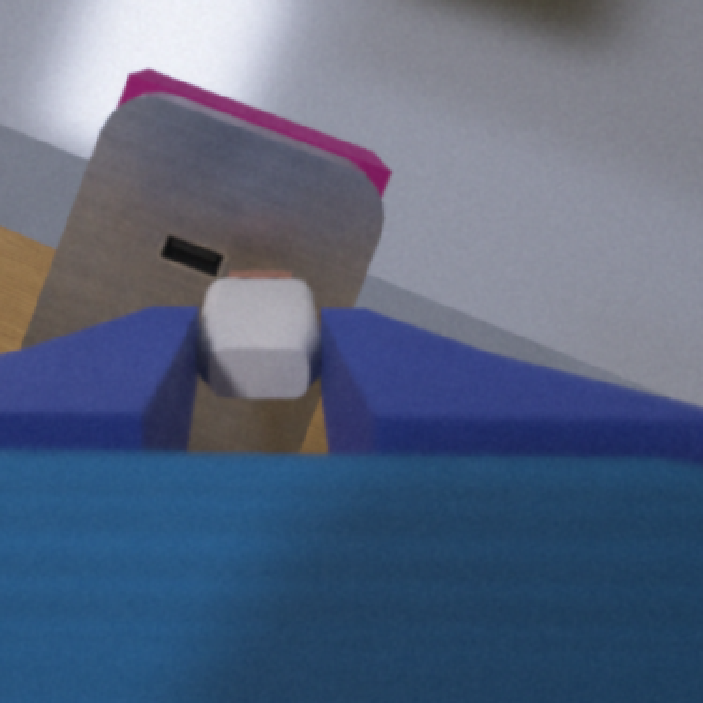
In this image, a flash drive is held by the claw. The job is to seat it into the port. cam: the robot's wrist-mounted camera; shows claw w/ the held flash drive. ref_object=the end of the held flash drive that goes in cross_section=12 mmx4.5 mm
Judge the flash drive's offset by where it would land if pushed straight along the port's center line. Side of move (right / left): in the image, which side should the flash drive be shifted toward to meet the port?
Left
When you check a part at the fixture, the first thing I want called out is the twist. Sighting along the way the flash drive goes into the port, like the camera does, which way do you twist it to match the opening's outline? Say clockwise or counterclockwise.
clockwise
